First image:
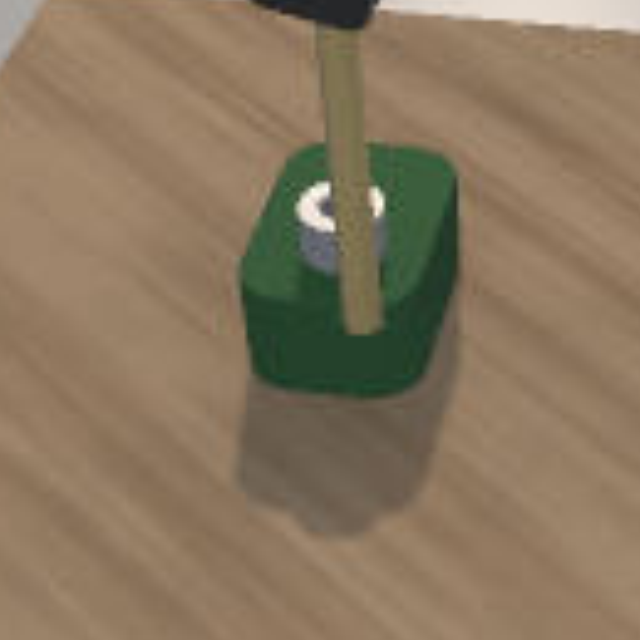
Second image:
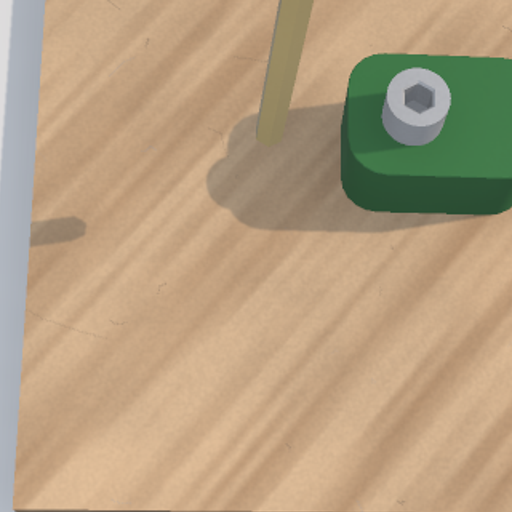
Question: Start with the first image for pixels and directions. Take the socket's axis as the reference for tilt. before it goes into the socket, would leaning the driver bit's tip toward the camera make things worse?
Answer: yes
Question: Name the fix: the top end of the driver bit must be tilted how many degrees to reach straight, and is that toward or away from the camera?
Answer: 5 degrees toward the camera
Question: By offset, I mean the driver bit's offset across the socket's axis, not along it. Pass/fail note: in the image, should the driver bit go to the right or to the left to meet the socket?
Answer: To the left
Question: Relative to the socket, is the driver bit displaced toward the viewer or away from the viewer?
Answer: Toward the viewer
